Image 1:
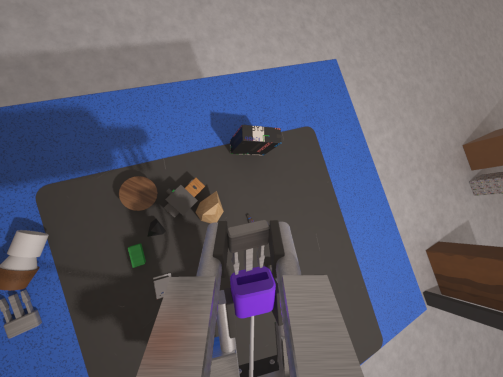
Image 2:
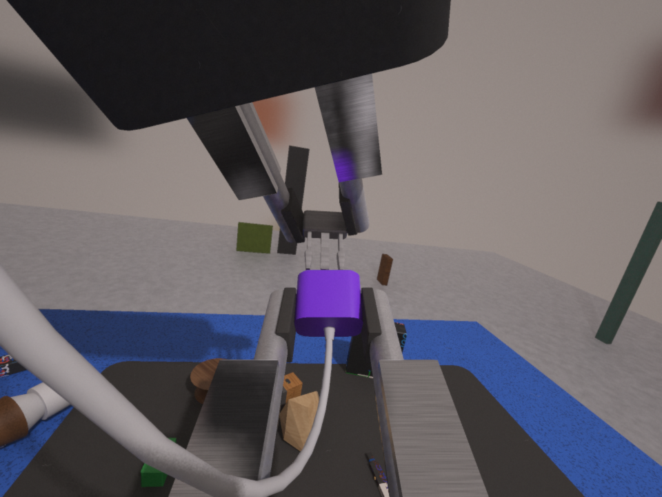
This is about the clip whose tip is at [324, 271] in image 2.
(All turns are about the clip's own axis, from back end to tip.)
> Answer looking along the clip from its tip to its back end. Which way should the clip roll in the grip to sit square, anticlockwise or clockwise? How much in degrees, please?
Anticlockwise, 17.5°
